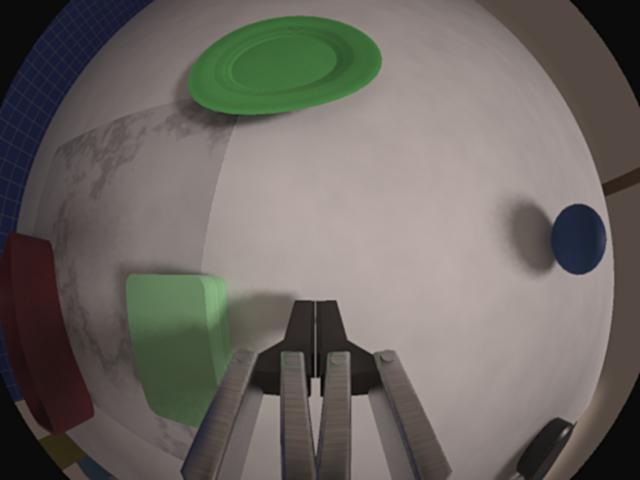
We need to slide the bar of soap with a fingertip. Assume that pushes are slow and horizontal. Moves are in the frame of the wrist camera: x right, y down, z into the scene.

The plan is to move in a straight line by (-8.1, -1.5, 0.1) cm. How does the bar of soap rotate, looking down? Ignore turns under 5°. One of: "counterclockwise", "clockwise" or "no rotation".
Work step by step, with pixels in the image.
The push goes from (315, 314) to (161, 272).
In the image, it goes mostly left.
The center of mass is at (180, 352).
The push's line passes above the center of mass.
Pushing left, above the center of mass, turns it counterclockwise.
Answer: counterclockwise
